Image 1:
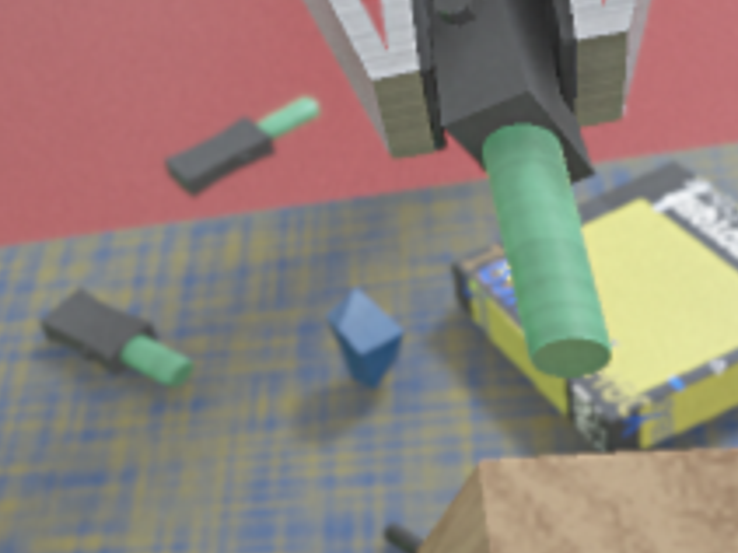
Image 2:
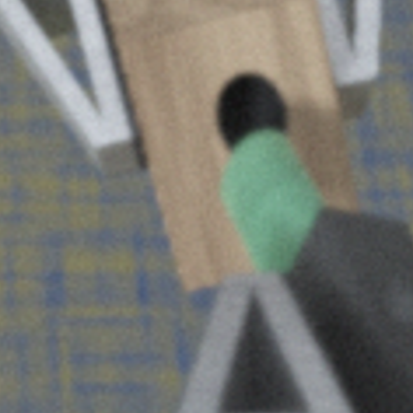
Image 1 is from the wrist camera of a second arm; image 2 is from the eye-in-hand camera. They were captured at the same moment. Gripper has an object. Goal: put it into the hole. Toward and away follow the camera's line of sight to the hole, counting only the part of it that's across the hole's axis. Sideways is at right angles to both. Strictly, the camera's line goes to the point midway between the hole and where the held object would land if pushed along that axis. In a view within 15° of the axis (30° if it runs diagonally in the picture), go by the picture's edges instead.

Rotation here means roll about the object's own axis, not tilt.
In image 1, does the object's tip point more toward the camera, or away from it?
Toward
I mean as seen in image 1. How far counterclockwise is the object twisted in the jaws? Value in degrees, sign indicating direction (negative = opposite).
18
